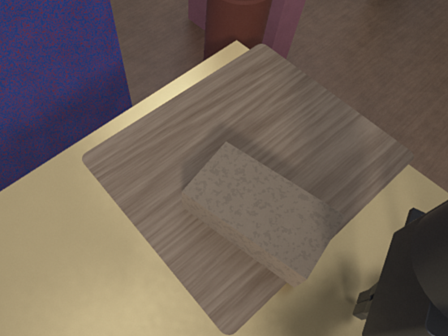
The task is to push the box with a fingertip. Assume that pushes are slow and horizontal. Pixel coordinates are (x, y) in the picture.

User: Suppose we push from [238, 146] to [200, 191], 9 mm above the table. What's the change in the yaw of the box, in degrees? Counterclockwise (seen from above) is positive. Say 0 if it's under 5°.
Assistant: 37
